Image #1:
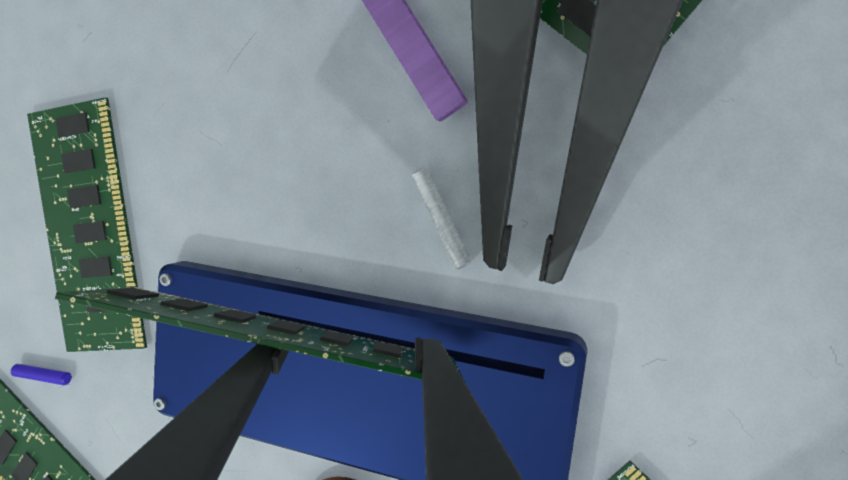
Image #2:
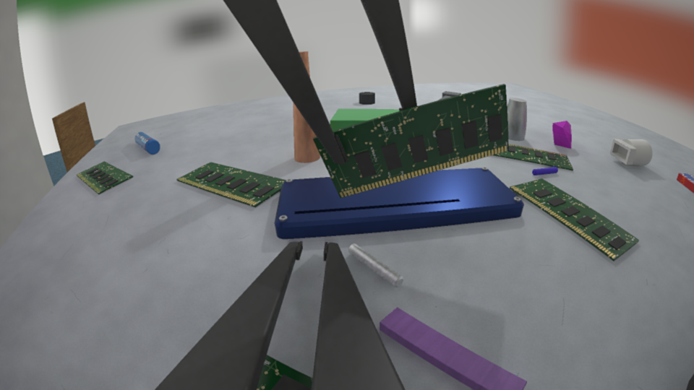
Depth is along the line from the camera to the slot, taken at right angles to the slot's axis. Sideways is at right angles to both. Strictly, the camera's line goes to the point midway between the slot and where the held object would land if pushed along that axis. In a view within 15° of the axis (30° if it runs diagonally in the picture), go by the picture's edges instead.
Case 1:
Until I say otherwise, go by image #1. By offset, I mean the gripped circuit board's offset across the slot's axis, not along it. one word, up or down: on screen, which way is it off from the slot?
up
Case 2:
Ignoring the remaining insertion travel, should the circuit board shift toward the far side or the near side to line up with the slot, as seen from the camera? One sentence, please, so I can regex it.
It should shift toward the near side.
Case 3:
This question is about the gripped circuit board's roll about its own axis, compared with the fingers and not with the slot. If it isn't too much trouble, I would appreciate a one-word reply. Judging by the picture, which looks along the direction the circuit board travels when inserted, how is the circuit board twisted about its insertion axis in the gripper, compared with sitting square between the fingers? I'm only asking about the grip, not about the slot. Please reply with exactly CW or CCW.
CW
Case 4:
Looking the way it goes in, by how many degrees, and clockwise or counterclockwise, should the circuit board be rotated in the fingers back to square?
It should be rotated 11.7° counterclockwise back to square.
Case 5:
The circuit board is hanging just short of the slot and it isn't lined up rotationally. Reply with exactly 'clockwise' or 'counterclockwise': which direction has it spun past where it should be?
clockwise
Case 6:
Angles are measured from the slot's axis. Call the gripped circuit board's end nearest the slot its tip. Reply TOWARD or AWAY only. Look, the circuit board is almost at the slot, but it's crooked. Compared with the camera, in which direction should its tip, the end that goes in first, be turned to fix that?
TOWARD
